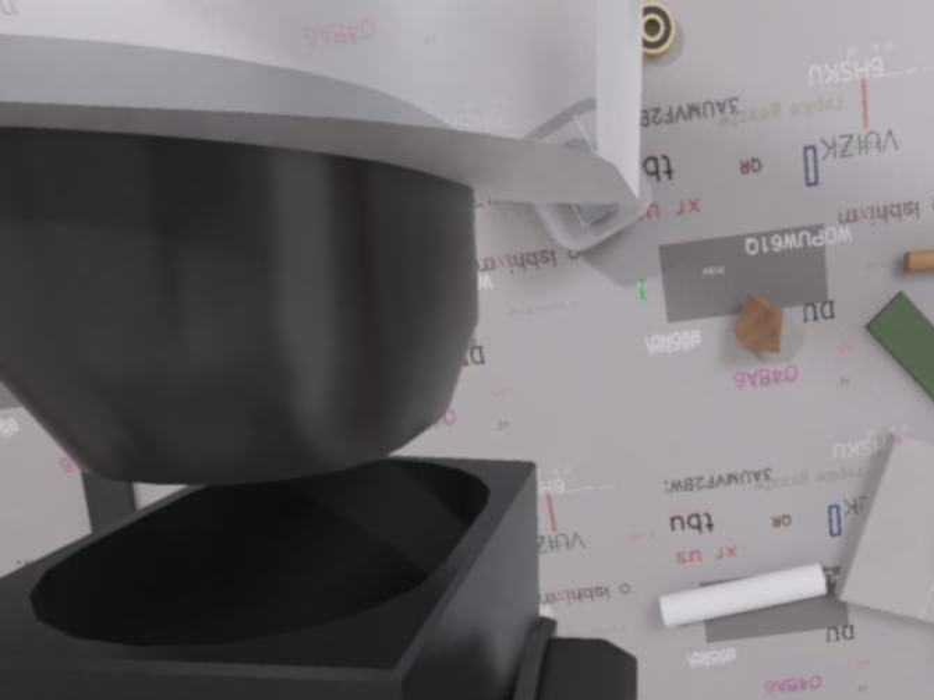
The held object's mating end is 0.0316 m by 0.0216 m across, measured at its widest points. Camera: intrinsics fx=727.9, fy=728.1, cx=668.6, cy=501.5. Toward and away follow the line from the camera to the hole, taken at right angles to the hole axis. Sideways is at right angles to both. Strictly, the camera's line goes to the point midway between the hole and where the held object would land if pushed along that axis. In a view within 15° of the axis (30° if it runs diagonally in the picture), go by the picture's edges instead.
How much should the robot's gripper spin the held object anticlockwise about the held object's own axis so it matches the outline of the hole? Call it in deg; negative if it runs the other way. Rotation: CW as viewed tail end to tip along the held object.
0.0
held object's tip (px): (291, 425)
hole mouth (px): (305, 523)
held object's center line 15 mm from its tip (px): (258, 172)
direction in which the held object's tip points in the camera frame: [-0.04, 0.94, 0.33]
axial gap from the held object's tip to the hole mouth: 6.8 mm
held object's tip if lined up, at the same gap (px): (292, 425)
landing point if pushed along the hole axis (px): (304, 523)
